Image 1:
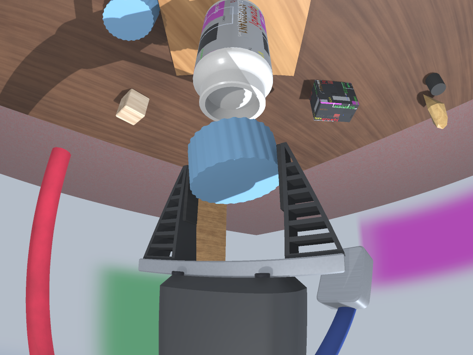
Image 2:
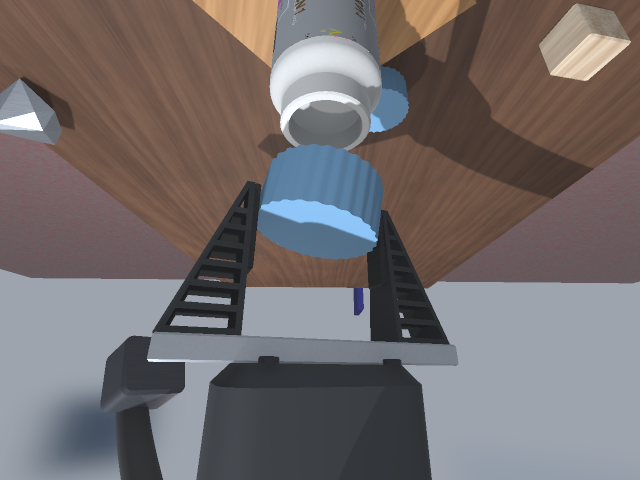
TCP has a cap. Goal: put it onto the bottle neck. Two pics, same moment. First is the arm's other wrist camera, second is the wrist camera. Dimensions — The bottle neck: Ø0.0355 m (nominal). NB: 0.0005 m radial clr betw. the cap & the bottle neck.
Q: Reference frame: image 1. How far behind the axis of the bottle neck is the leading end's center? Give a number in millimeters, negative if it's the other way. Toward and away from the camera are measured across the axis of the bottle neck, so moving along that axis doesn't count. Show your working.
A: Image 1: leading end at [231, 147], bottle neck at [232, 105]
Image 2: leading end at [325, 184], bottle neck at [325, 128]
Let g be the gap along the axis, d the offset away from image 1's camera, and s the offset to the right in image 1
s ≈ 0.0 mm
In image 1 it looks 19.6 mm out along the axis: 0.76 g + 0.65 d = 19.6
In image 2 it looks 19.3 mm out along the axis: 0.75 g - 0.41 d - 0.51 s = 19.3
Solving: g = 25.8 mm, d = 0.0 mm
Answer: 0.0

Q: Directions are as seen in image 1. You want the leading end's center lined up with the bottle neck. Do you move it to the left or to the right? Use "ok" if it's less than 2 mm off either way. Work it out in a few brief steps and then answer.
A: Leading end at [231, 147], bottle neck at [232, 105]
Gap along the axis ≈ 25.7 mm
Pushed straight on, it lands at [232, 106]
Its miss has a component of 0.0 px to the right
Scale that way ≈ 1.89 px/mm
Offset = 0.0 / 1.89 = 0.0 mm
Answer: ok

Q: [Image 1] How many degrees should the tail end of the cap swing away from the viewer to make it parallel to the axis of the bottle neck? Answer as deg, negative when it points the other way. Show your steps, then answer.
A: If it were straight, the cap would be seen about 59° from end-on
It's seen about 54° from end-on
Its tail end leans 59 - 54 = 5° toward the viewer, so its leading end points away from the viewer
Answer: 5

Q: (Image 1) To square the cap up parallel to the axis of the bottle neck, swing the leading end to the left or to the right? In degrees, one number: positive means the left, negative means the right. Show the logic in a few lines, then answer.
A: Leading end at [231, 147]
20 mm back along its center line: [237, 184]
If it were straight, that would be at [230, 186]
The difference has a component of 7.3 px to the right
At about 2.29 px/mm, that's 7.3 / 2.29 = 3.2 mm
Its tail end leans asin(3.2 / 20) = 9° that way, so its leading end points to the left
Answer: -9
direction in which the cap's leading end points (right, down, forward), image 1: [-0.15, -0.86, 0.48]
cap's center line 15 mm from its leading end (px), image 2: [317, 220]
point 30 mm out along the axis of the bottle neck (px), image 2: [325, 195]
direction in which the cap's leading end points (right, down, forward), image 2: [0.19, -0.87, 0.45]
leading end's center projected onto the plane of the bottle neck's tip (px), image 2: [325, 128]
